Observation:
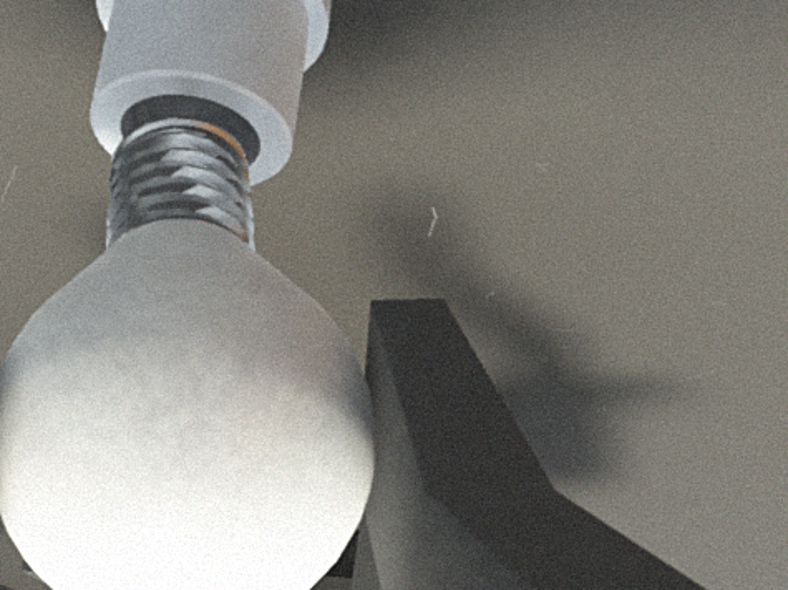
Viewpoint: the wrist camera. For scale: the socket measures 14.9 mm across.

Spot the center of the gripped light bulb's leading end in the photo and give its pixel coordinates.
(179, 168)
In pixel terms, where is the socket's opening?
(190, 138)
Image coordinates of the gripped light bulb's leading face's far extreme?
(173, 217)
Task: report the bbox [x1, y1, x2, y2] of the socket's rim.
[120, 94, 260, 177]
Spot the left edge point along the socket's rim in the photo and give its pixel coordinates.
(120, 124)
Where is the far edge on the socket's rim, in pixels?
(183, 175)
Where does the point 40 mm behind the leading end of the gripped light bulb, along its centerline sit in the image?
(183, 526)
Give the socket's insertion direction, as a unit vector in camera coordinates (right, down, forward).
[0.15, -0.94, 0.29]
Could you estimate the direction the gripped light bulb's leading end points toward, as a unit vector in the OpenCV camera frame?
[-0.03, -0.83, 0.55]
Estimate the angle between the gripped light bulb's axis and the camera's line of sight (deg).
42°
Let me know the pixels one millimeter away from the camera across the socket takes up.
5.3
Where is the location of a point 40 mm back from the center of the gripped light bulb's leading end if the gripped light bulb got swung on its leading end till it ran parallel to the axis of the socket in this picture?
(108, 566)
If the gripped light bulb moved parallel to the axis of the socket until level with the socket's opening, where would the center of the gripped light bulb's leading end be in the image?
(189, 112)
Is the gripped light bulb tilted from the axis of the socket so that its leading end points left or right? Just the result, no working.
left
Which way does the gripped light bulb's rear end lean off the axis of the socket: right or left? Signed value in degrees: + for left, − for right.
-7
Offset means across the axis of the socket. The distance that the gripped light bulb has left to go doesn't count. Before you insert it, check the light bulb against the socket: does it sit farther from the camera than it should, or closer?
Closer
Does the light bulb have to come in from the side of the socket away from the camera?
No
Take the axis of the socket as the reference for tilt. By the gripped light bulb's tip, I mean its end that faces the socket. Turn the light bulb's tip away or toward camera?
toward
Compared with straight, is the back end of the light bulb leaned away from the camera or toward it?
Toward the camera
